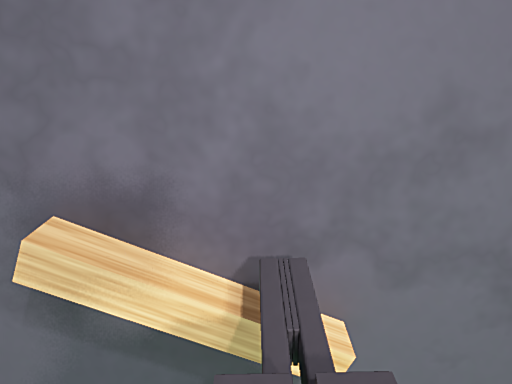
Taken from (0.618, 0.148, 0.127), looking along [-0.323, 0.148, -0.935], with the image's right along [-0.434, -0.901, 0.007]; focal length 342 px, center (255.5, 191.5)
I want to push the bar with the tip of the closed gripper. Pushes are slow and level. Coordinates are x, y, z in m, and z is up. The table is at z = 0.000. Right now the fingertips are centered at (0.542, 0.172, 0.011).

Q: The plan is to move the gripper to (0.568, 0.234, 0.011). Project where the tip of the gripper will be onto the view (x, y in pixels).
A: (114, 281)

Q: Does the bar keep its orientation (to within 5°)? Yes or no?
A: No
